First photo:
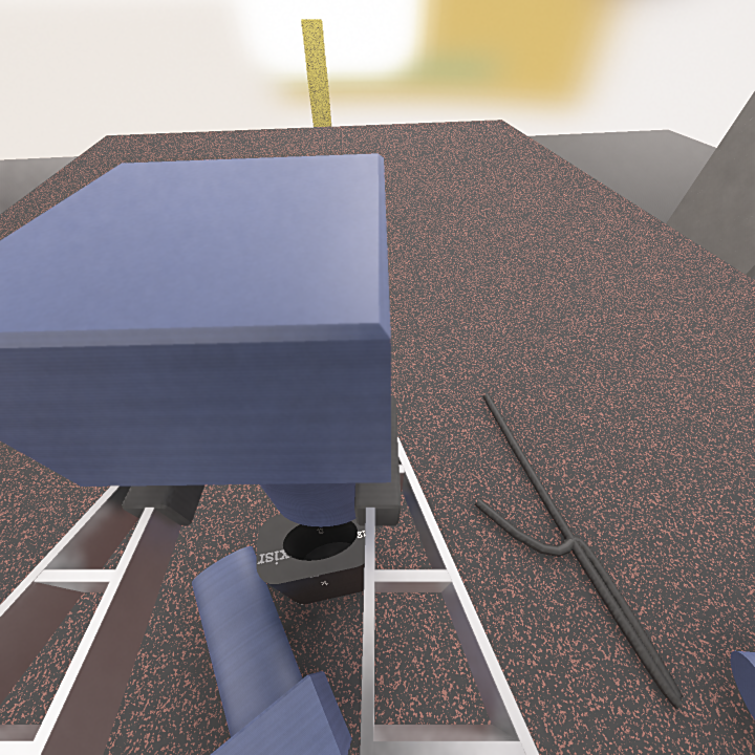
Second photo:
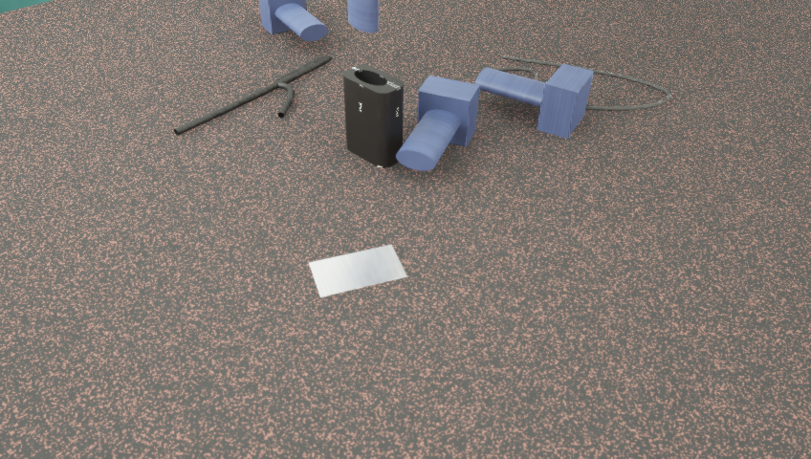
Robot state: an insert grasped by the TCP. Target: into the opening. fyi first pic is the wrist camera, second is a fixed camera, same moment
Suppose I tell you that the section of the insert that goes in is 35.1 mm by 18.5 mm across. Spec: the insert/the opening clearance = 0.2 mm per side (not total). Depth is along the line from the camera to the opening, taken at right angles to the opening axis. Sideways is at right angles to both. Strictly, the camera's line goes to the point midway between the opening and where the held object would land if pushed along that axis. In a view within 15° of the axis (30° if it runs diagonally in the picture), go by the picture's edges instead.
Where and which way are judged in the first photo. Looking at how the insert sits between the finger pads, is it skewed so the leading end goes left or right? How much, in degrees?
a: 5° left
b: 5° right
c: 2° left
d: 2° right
d
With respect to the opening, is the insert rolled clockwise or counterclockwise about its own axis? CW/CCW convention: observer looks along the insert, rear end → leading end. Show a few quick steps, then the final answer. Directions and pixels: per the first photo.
Across its leading end, its midline runs from [278, 501] to [369, 500]
Matched to the opening, that would run from [277, 509] to [369, 491]
So it's rolled about 11° clockwise
Answer: clockwise
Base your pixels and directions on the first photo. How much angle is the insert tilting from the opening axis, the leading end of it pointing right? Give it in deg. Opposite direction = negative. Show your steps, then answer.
Leading end at [323, 500]
50 mm back along its center line: [293, 429]
If it were straight, that would be at [299, 430]
The difference has a component of 4.7 px left
At about 4.02 px/mm, that's 4.7 / 4.02 = 1.2 mm
Its rear end leans asin(1.2 / 50) = 1° that way, so its leading end points right
Answer: 1
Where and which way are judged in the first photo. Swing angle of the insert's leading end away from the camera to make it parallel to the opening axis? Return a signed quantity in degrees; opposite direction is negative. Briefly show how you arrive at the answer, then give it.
If it were straight, the insert would be seen about 21° from end-on
It's seen about 23° from end-on
Its rear end leans 23 - 21 = 2° away from the camera, so its leading end points toward the camera
Answer: 2
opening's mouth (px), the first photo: [320, 537]
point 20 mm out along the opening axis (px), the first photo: [314, 524]
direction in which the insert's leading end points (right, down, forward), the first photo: [0.03, 0.65, 0.76]
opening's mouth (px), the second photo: [370, 77]
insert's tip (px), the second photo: [363, 24]
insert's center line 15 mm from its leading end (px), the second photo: [362, 6]
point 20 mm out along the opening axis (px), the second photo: [370, 55]
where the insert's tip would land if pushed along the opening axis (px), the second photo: [364, 74]
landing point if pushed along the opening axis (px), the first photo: [335, 534]
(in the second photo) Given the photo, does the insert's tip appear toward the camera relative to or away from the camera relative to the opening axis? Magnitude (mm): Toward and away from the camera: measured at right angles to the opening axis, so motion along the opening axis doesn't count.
away, 5.0 mm
